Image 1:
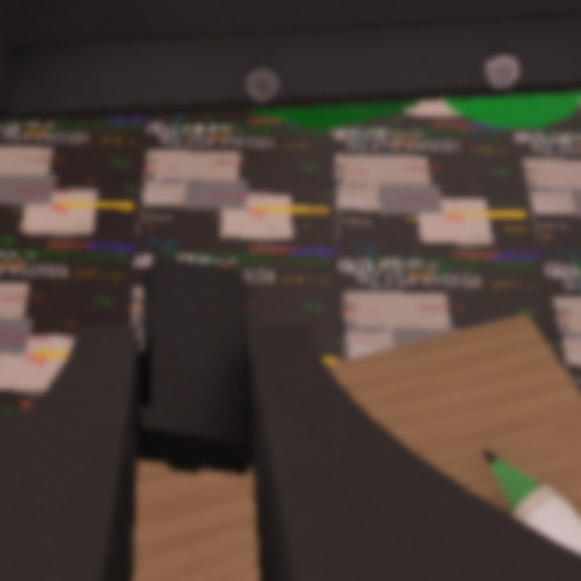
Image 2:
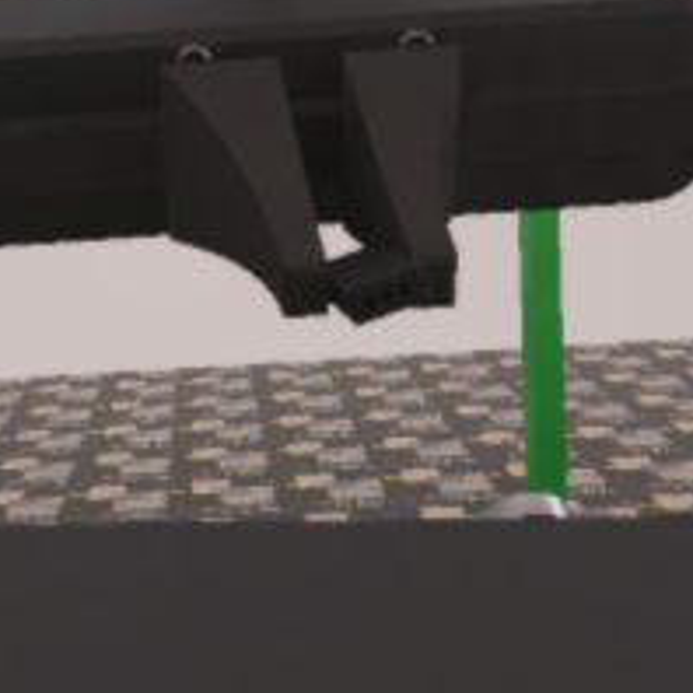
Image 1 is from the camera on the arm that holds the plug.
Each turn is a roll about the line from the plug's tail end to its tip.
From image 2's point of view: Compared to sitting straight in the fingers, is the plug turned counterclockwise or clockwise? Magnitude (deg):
counterclockwise, 16°
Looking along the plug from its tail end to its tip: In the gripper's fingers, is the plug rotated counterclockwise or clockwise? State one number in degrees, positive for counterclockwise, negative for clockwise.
-16
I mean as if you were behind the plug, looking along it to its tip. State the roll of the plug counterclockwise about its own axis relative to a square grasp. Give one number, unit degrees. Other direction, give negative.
-16
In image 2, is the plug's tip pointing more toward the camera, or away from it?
toward
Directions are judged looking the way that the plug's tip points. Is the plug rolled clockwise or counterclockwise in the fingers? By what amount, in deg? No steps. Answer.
clockwise, 16°
